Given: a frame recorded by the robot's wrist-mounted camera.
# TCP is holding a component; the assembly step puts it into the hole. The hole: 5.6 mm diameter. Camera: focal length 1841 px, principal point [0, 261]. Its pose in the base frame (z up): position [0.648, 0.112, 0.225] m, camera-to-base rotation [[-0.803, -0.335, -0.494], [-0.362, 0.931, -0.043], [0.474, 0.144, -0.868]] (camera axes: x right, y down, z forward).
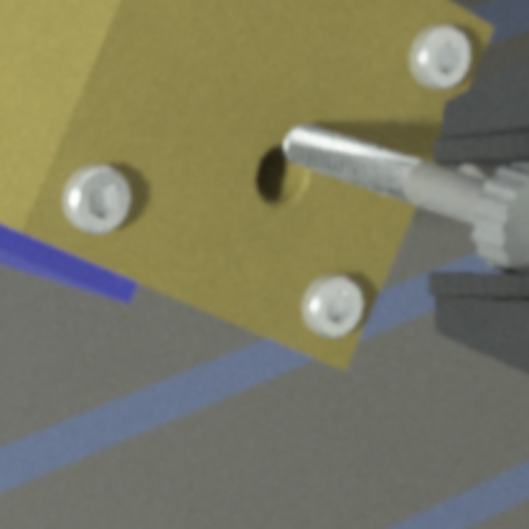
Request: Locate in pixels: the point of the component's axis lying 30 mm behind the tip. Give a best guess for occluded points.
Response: [518, 215]
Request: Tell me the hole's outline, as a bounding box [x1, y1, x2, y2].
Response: [259, 146, 306, 203]
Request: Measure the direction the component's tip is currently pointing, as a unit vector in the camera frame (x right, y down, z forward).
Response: [-0.45, -0.25, 0.86]
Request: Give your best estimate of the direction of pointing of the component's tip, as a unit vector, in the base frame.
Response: [0.02, -0.10, -0.99]
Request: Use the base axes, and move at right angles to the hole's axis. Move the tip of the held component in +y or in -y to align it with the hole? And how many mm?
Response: +y, 3.3 mm
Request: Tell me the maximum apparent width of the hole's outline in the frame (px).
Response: 58 px
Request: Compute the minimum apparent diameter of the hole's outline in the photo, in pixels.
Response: 46 px
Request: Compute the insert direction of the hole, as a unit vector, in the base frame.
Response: [0.00, -0.07, -1.00]
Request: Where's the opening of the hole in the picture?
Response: [283, 175]
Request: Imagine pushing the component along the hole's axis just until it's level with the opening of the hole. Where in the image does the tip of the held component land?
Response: [292, 141]
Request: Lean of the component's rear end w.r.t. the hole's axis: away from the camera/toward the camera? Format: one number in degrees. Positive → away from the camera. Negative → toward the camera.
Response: 0.9
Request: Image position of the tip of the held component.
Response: [300, 144]
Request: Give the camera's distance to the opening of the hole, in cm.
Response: 17.9 cm
